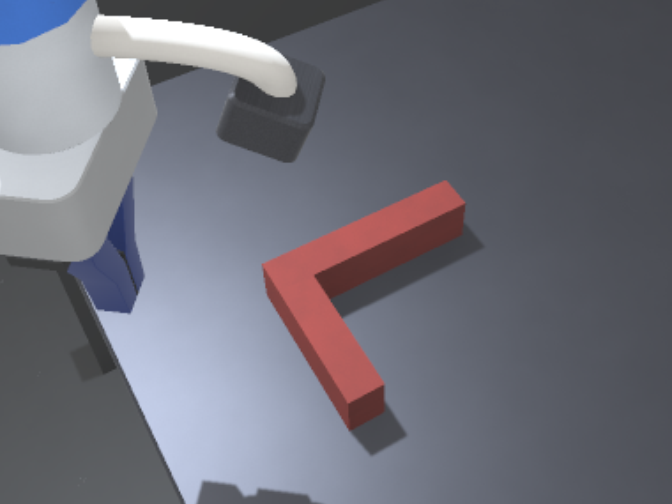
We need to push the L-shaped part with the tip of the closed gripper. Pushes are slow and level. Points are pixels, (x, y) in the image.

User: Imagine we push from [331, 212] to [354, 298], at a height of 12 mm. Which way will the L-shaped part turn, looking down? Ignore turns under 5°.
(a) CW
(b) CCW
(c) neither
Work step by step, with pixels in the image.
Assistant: In the image, it goes mostly down.
The center of mass is at [353, 286]. Projected to the push's height, it's at [354, 290].
The push's line passes through the center of mass.
Pushing down, through the center of mass, slides it with almost no turn.
Answer: c
